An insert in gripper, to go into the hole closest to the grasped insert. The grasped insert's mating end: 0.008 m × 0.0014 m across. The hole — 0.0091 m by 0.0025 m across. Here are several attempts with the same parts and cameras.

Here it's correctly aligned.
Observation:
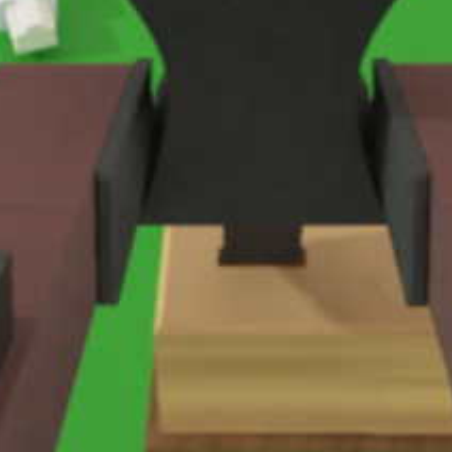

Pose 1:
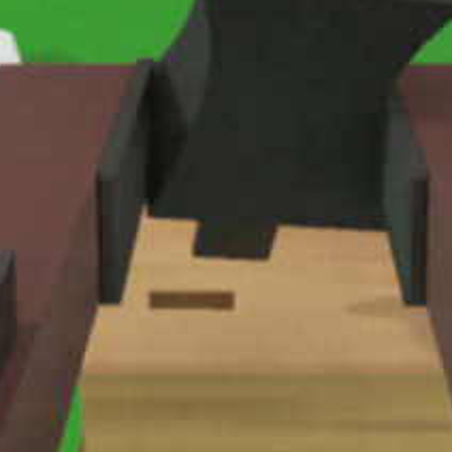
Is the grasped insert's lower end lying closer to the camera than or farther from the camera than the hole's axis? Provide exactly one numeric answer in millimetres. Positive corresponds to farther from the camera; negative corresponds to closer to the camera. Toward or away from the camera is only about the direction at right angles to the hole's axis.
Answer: -0.6
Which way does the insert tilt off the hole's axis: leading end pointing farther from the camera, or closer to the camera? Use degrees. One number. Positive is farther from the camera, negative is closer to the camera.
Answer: 7
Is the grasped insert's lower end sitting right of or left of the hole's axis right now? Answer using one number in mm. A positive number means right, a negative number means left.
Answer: 4.1
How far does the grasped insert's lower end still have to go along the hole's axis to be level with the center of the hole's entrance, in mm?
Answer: 6.3 mm

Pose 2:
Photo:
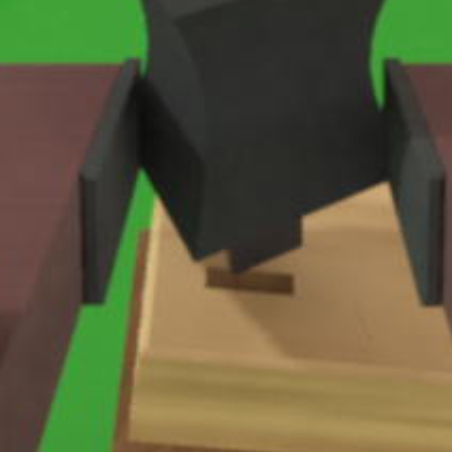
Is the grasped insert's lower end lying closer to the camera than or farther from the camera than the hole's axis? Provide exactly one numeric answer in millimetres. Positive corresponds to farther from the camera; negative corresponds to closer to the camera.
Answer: 2.0
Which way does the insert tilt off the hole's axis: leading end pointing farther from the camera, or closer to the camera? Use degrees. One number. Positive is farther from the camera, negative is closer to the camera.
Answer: -3
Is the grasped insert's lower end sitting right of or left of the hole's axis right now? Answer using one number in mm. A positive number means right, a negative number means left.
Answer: 1.0
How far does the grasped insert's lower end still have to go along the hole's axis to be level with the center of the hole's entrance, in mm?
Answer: 1.6 mm

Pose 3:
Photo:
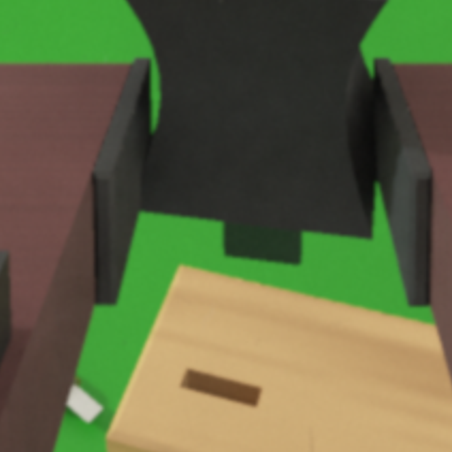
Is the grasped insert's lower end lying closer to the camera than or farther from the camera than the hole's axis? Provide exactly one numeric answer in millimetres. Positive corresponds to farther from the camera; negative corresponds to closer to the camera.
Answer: -1.0
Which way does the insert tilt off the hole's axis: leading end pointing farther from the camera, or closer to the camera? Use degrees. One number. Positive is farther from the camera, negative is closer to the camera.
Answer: 0
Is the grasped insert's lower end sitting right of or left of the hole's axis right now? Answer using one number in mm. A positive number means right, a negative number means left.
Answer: 4.7
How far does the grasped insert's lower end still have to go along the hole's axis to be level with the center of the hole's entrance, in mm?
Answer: 22.2 mm

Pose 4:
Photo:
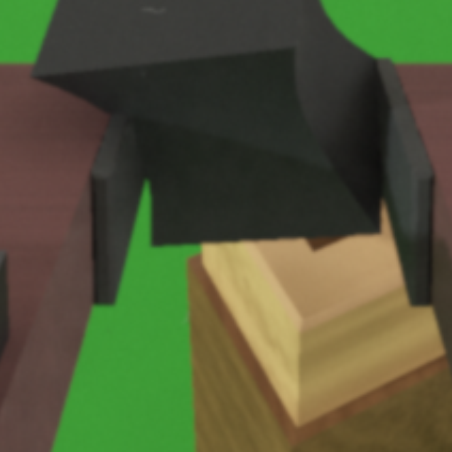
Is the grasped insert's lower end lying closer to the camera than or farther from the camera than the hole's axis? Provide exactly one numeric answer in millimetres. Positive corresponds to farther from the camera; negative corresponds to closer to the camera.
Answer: -3.7
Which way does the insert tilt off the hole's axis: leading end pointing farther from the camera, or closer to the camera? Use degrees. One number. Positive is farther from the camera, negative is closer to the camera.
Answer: 12
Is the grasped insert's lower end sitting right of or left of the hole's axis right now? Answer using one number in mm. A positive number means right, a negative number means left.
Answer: -3.1
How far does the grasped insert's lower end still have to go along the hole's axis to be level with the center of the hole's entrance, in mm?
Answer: 3.2 mm

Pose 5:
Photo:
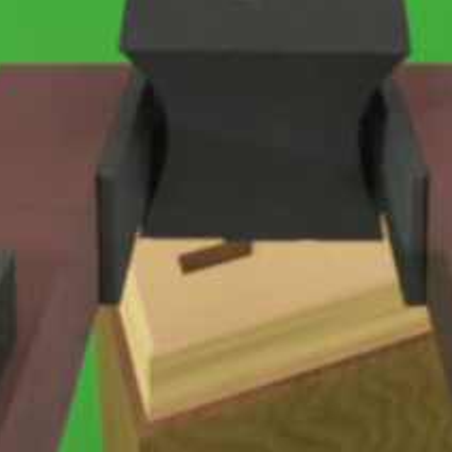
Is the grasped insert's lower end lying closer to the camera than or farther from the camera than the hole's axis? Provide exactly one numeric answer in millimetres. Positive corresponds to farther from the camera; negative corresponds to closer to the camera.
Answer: -2.5
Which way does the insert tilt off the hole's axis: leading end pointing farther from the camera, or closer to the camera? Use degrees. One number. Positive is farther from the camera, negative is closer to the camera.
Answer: 0
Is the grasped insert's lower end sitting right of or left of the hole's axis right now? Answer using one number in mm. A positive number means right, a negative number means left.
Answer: 4.3
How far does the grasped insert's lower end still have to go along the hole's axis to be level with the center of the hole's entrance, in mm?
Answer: 8.6 mm

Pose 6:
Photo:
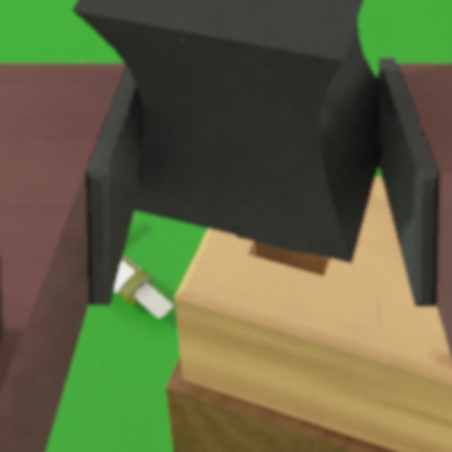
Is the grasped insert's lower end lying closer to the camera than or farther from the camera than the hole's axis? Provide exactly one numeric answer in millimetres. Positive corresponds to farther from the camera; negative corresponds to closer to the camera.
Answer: -5.7
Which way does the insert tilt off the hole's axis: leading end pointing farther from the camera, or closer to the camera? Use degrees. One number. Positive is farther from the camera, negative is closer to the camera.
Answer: 6
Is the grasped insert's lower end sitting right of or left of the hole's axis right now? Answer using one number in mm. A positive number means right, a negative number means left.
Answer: -1.6
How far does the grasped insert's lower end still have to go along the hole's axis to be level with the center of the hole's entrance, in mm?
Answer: 9.7 mm

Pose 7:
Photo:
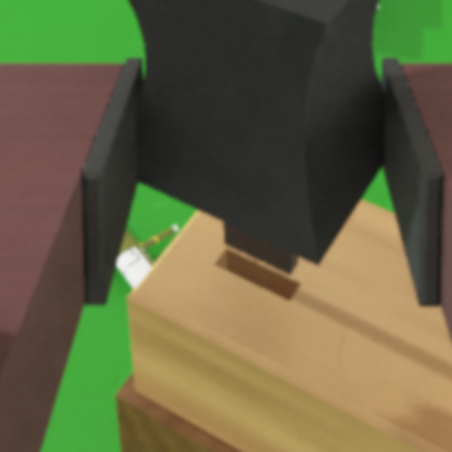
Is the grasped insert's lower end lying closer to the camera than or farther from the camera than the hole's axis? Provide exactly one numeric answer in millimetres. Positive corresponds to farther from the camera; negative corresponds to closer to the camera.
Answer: -0.2
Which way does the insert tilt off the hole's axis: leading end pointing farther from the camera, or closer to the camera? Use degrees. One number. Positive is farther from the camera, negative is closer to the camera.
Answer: 0
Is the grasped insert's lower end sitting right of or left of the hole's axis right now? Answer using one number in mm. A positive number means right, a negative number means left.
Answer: 0.3
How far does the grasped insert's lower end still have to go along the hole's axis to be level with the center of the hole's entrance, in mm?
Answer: 3.0 mm
